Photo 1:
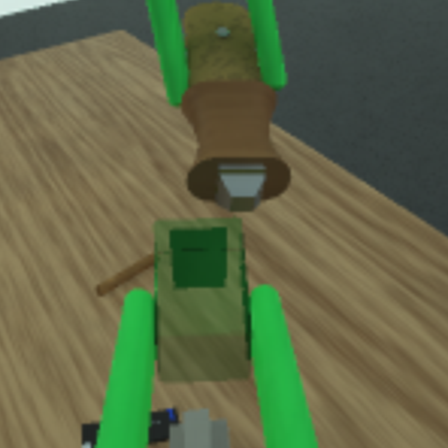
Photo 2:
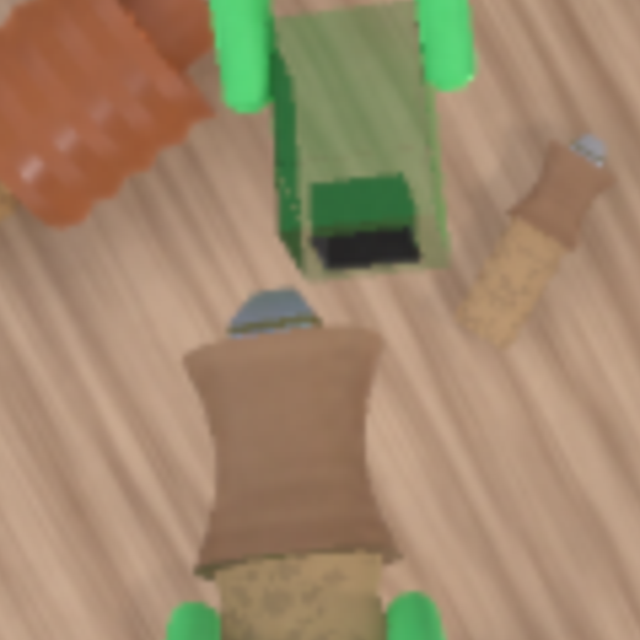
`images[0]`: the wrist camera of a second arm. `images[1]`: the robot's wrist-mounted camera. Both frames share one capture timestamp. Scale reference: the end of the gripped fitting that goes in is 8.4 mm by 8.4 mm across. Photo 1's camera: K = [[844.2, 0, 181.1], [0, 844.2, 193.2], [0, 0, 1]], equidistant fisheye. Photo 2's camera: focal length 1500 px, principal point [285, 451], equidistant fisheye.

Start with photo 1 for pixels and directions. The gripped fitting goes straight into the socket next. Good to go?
No. Turn the gripped fitting 4.1° clockwise, as seen from its back end. Shift the gripped fitting 8.6 mm left and 4.2 mm away from the camera. Then slide it straight in.

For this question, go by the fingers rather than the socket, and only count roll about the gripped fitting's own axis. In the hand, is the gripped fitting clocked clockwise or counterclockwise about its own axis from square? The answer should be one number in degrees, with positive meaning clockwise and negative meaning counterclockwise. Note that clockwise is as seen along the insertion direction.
-15.1
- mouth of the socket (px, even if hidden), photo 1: [198, 246]
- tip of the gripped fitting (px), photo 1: [242, 204]
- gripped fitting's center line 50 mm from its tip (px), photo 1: [219, 32]
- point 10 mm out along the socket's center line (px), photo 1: [196, 204]
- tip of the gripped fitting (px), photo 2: [279, 296]
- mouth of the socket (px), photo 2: [367, 250]
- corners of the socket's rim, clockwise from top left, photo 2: [311, 239], [407, 228], [419, 260], [329, 271]
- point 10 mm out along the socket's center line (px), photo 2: [373, 344]
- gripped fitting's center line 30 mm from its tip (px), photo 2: [300, 599]
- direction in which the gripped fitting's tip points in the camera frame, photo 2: [-0.06, -0.96, 0.26]
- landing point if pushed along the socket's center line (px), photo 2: [276, 243]
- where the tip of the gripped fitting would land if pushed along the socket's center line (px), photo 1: [244, 228]

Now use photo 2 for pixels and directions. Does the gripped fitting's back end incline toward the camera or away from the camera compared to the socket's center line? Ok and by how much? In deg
toward, 1.9°
